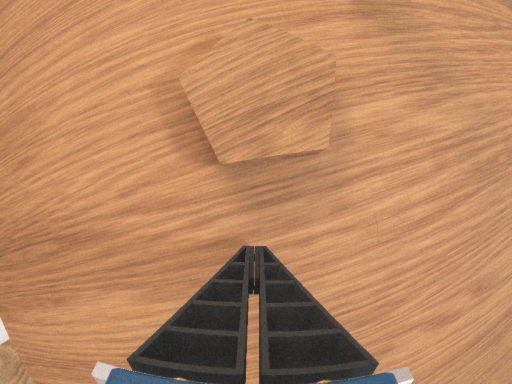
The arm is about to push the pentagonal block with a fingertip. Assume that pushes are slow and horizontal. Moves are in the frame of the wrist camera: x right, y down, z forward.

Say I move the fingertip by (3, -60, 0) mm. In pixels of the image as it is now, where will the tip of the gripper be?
(260, 138)

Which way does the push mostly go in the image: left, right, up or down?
up

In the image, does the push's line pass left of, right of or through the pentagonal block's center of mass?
Through it

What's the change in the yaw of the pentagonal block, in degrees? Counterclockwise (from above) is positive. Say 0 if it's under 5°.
0

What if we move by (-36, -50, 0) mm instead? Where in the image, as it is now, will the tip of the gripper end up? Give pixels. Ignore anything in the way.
(186, 159)

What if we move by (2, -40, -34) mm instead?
(258, 170)
